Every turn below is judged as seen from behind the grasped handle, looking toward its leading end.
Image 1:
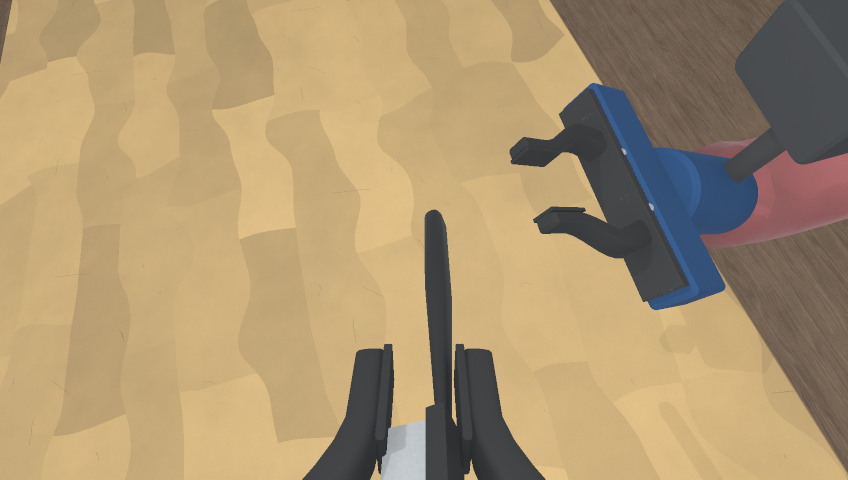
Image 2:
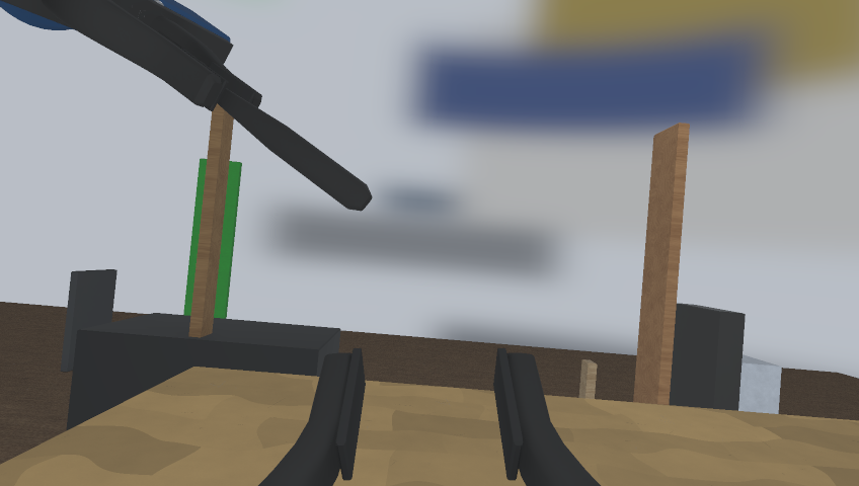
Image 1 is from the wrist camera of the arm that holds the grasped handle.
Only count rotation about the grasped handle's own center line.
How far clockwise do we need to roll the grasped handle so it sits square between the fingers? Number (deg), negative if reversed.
20.1
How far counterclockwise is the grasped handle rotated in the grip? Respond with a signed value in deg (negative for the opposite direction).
20.1
